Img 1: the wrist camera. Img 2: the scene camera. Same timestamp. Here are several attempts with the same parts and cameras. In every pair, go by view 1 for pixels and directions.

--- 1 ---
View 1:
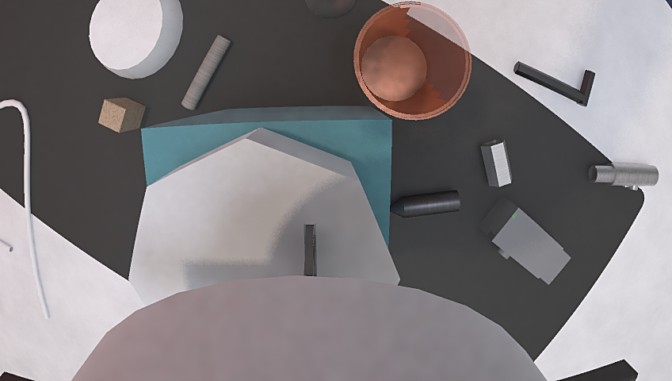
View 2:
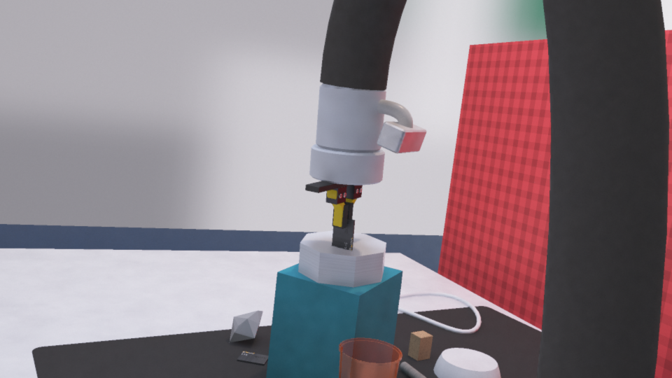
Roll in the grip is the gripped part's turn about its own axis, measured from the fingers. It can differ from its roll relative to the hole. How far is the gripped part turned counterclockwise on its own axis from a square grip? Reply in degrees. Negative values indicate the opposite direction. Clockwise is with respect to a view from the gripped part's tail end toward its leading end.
0
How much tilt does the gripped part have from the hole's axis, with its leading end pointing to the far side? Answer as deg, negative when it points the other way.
0
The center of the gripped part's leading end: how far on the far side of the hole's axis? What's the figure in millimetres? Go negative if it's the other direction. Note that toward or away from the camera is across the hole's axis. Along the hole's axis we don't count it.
-0.1
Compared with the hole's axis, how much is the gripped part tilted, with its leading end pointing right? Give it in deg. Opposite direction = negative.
0
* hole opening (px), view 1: (310, 260)
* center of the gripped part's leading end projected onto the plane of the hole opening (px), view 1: (310, 260)
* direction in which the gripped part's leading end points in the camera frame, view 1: [-0.05, -0.26, 0.97]
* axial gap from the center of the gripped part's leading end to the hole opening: 0.2 mm

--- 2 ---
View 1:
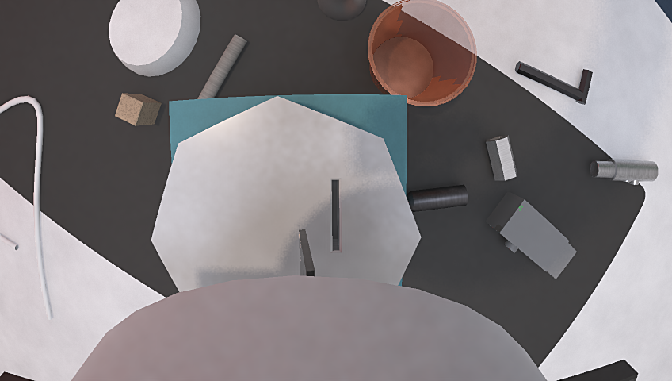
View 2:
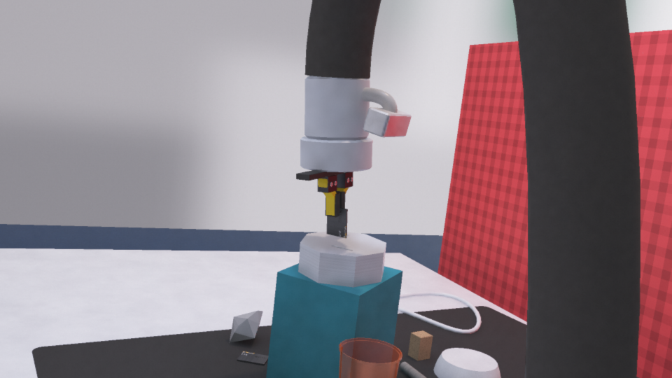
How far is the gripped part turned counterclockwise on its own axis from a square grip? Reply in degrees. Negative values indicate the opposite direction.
0
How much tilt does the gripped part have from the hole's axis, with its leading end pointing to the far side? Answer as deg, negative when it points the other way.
0
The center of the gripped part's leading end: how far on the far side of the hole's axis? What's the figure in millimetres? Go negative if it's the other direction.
+13.5
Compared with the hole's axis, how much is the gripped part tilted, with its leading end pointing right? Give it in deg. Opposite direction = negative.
-5
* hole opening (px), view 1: (335, 216)
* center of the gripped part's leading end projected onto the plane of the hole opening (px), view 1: (303, 256)
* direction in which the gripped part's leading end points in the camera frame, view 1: [-0.14, -0.19, 0.97]
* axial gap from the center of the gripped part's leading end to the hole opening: 7.8 mm

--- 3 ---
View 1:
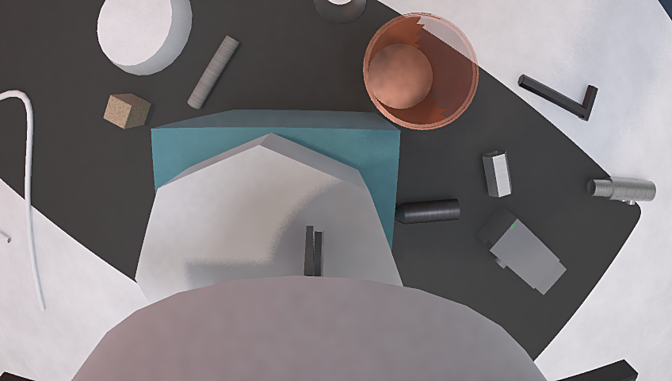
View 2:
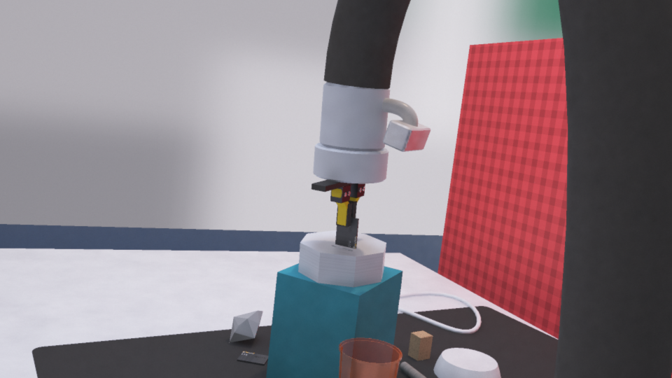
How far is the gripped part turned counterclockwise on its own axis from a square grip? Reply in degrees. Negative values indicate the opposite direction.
0
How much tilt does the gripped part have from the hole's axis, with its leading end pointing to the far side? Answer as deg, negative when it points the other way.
0
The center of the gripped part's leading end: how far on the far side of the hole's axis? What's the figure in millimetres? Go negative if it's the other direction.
-3.1
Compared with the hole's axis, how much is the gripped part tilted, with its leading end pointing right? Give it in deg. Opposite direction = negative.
0
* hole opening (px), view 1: (317, 266)
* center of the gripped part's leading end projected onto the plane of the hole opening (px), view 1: (311, 258)
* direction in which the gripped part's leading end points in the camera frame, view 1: [-0.04, -0.26, 0.97]
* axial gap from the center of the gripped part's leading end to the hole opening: 1.8 mm
